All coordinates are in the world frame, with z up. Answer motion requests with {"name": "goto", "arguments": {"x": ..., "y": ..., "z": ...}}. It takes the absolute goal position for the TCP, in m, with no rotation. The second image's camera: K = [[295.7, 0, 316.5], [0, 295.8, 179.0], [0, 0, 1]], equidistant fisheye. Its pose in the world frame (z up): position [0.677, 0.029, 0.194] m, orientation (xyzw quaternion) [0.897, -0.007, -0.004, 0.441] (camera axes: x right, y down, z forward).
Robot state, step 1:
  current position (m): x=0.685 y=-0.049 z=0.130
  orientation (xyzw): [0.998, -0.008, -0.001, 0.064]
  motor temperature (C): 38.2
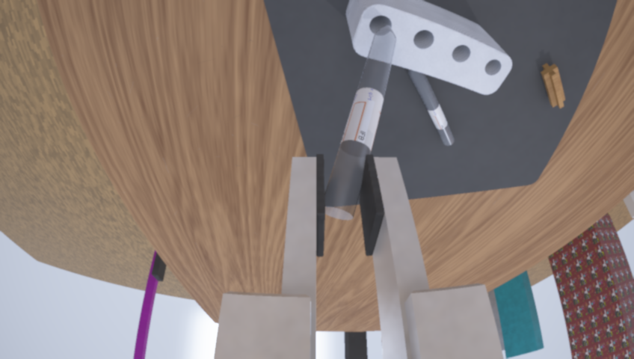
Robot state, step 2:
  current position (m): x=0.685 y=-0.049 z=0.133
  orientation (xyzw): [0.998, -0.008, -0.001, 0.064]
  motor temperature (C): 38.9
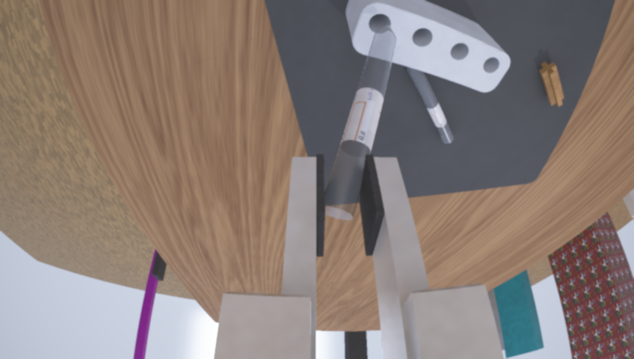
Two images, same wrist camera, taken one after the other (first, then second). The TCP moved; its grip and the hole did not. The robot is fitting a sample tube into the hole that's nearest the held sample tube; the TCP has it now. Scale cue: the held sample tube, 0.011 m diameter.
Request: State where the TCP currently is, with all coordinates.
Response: x=0.685 y=-0.049 z=0.133

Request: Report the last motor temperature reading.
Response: 38.9 C
